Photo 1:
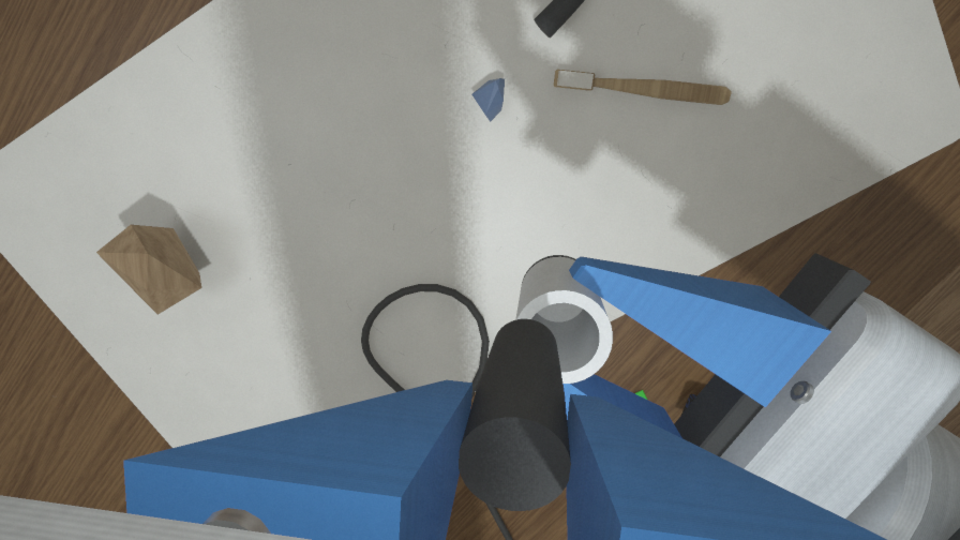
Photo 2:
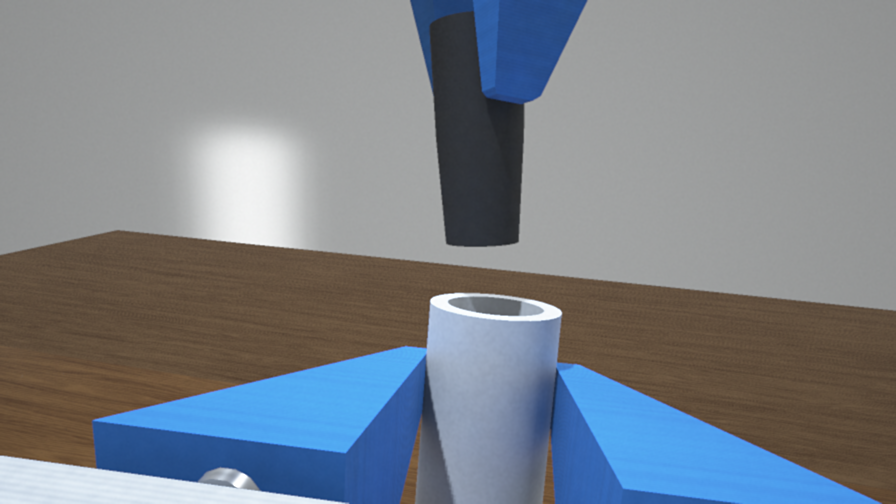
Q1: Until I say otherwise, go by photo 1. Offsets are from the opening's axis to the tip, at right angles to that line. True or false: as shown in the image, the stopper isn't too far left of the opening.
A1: False

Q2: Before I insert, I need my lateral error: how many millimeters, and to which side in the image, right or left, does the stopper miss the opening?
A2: 7.5 mm, left

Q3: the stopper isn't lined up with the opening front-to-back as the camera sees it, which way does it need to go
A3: back, away from the camera

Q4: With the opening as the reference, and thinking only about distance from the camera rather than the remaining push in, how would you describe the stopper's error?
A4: Closer to the camera than the target

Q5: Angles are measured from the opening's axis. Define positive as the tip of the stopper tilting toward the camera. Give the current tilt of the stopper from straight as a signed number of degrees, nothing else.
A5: 7

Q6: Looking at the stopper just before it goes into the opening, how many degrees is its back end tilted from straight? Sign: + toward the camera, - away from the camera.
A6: -7°

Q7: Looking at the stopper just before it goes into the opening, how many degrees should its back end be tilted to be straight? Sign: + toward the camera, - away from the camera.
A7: +7°
